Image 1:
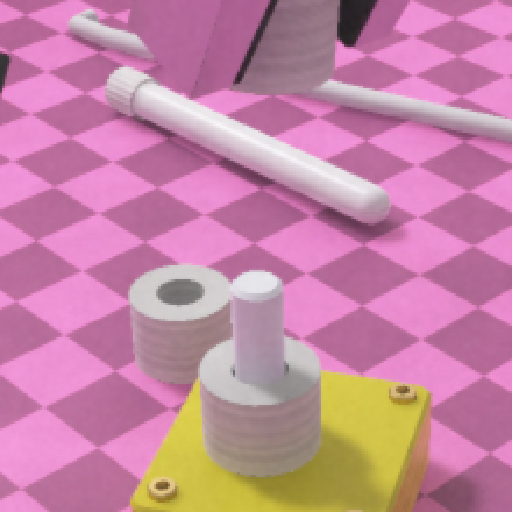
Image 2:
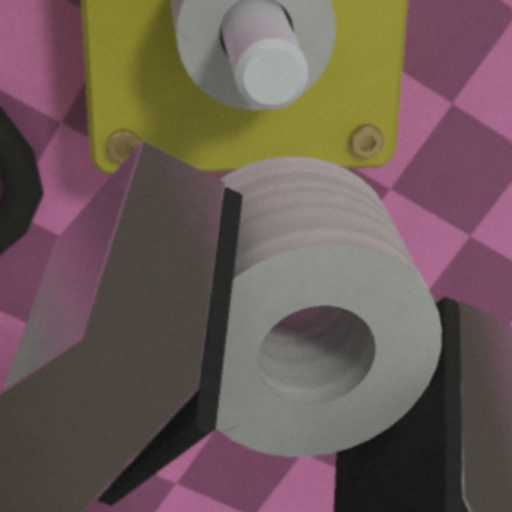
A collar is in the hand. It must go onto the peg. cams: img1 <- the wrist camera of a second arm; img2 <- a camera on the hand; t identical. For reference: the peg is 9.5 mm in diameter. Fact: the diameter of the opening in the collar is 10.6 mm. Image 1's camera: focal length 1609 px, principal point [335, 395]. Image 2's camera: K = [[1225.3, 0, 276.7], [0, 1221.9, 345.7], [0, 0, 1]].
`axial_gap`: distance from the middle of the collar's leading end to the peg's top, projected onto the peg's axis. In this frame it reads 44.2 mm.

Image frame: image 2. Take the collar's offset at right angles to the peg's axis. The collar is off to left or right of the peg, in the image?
Left

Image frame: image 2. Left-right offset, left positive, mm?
5.2 mm

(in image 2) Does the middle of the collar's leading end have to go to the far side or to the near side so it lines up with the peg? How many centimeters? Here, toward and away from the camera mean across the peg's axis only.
Near side, 0.24 cm

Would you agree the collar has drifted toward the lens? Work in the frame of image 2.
No

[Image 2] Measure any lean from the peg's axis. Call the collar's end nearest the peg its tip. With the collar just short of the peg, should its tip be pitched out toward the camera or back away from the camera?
Back away from the camera

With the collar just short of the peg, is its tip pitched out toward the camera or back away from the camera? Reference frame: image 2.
Out toward the camera

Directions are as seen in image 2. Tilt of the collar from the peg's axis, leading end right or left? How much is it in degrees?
Left, 2 degrees
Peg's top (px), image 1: [256, 282]
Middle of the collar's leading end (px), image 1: [263, 66]
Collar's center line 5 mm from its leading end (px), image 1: [265, 36]
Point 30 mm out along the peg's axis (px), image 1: [251, 131]
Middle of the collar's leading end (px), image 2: [282, 259]
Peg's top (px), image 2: [272, 76]
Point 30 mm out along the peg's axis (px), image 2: [305, 166]
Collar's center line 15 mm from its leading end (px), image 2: [312, 344]
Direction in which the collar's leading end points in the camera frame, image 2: [-0.17, -0.56, 0.81]
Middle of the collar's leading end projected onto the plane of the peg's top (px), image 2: [239, 106]
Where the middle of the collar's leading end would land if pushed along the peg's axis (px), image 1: [270, 297]
